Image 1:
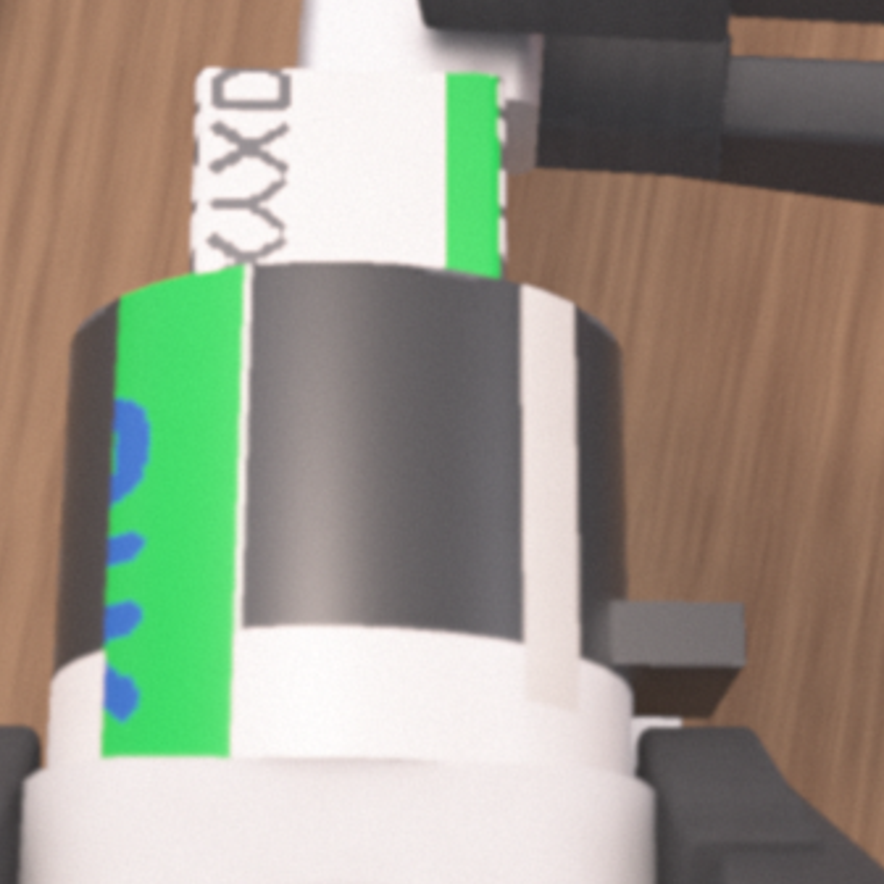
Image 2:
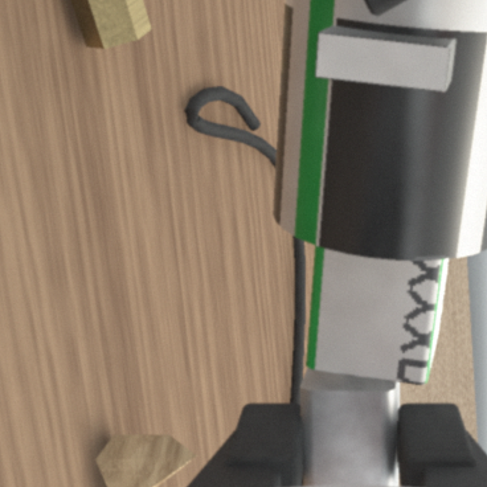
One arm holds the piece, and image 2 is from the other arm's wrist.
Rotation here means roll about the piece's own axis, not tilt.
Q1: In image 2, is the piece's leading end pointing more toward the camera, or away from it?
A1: away
